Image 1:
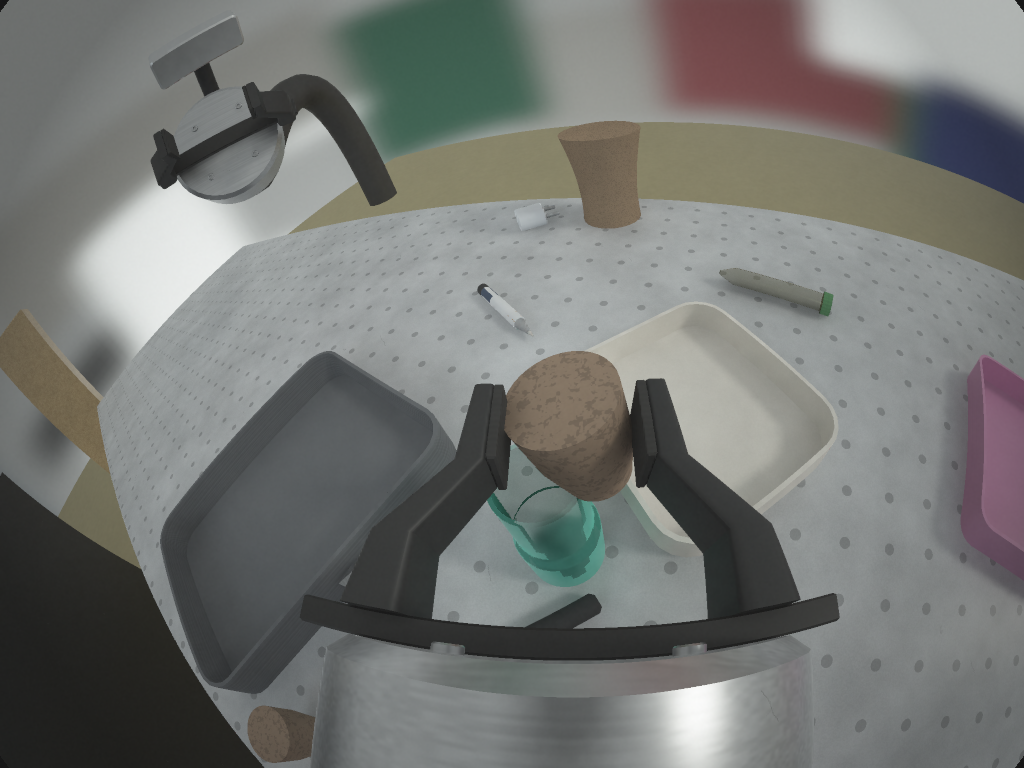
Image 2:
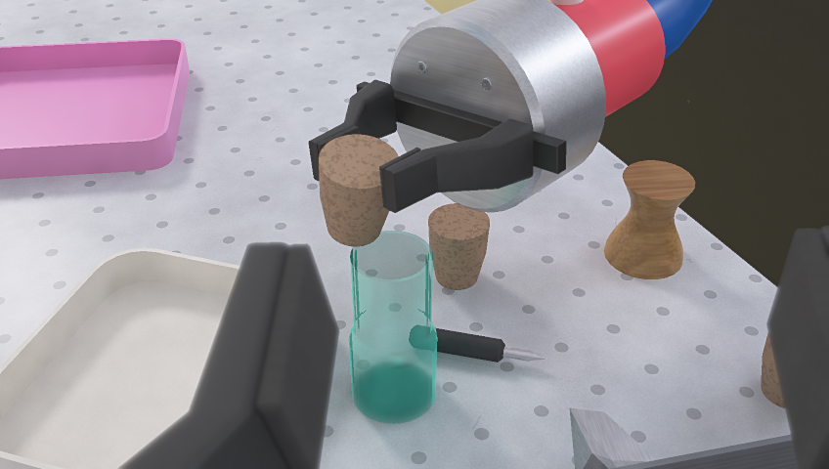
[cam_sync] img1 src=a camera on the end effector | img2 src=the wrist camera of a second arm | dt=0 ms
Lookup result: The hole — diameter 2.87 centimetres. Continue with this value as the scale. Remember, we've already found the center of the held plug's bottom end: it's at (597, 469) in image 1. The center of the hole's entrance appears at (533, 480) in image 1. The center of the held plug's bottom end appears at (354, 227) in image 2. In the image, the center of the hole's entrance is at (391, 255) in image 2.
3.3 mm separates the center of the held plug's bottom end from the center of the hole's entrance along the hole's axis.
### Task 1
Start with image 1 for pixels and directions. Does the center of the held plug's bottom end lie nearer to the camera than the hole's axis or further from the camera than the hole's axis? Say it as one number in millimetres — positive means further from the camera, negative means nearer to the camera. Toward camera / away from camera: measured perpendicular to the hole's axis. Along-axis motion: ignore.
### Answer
-5.1
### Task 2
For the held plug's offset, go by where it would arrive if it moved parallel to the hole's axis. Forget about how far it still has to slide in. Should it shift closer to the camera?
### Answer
No
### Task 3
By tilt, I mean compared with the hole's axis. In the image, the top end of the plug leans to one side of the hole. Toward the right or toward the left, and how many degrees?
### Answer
Toward the left, 9°
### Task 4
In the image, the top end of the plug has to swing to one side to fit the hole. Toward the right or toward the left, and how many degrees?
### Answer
Toward the right, 9°
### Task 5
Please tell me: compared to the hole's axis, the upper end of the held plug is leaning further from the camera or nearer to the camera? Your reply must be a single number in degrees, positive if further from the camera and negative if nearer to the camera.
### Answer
5
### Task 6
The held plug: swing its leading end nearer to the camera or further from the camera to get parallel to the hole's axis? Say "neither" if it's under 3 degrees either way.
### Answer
Further
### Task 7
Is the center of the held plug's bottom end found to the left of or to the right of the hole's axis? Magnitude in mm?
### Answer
19.6 mm right
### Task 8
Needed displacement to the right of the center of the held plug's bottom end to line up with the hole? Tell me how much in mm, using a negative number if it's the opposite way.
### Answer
-19.6
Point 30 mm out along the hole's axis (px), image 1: (508, 425)
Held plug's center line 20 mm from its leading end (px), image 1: (577, 432)
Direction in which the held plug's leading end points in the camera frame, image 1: [0.42, 0.65, 0.64]
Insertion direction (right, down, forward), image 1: [0.26, 0.65, 0.72]
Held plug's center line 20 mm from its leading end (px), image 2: (357, 189)
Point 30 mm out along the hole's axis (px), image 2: (390, 190)
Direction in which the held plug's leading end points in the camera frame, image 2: [-0.10, 0.69, 0.72]
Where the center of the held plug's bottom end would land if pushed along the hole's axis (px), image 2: (354, 233)
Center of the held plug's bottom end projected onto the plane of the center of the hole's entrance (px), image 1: (598, 474)
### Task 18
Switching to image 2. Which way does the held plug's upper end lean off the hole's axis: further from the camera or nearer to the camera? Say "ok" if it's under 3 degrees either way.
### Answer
Nearer
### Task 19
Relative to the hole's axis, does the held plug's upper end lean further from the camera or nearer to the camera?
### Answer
Nearer
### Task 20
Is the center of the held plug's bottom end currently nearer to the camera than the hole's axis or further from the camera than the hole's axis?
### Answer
Further
